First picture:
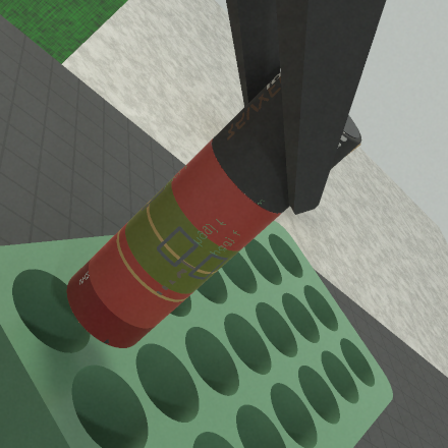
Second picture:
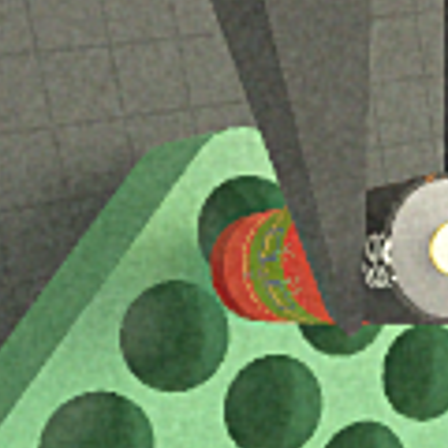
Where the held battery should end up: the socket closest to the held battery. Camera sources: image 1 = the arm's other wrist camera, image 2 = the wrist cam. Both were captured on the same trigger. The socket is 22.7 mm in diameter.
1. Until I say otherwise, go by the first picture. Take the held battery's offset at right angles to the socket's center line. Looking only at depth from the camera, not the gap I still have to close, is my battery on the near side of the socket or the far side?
It's on the far side.
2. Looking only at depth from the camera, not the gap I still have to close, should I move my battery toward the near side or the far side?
Toward the near side.
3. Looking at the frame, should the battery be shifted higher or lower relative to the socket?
Higher
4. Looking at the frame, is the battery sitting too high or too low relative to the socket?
Too low
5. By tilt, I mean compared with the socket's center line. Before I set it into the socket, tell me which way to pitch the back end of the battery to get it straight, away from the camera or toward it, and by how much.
Away from the camera by 2°
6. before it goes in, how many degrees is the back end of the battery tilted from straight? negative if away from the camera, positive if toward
+2°
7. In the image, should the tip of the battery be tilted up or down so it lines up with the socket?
up
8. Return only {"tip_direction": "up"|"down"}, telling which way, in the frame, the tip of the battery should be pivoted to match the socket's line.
{"tip_direction": "up"}
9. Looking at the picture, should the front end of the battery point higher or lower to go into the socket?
higher
